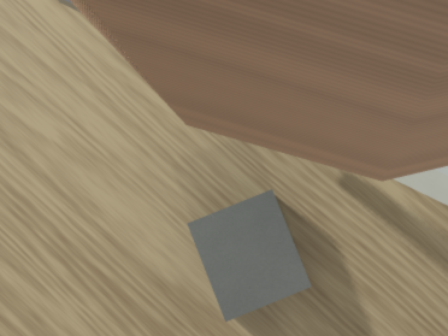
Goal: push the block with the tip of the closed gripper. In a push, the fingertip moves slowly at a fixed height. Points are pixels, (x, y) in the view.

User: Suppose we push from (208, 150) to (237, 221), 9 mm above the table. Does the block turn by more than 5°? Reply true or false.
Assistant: false
